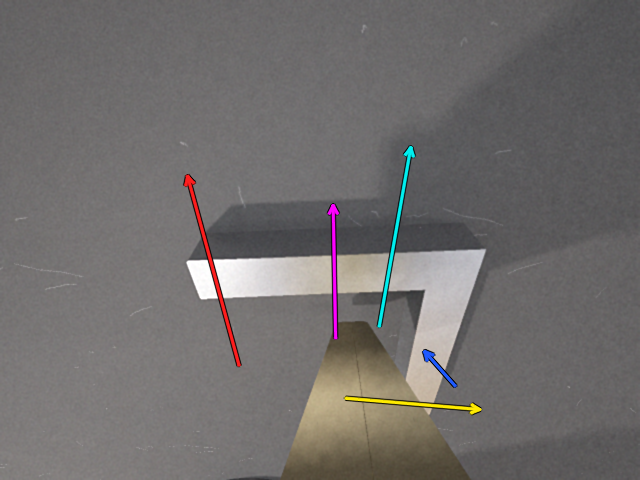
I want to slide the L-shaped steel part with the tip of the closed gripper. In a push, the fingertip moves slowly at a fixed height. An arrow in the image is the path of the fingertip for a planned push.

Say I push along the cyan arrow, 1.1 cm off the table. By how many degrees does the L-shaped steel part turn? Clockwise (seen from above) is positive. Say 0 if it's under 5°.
0
